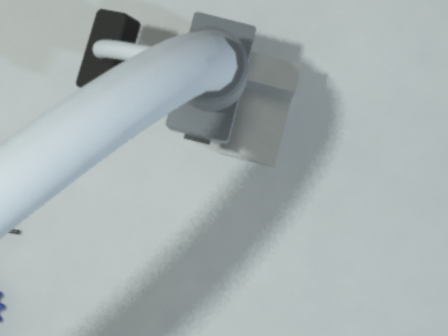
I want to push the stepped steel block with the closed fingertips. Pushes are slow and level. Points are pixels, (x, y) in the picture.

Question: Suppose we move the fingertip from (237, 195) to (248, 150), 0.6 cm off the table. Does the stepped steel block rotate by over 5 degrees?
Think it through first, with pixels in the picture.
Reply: In the picture, it goes mostly up.
The center of mass is at (262, 95).
The push's line passes through the center of mass.
Pushing up, through the center of mass, slides it with almost no turn.
Answer: No
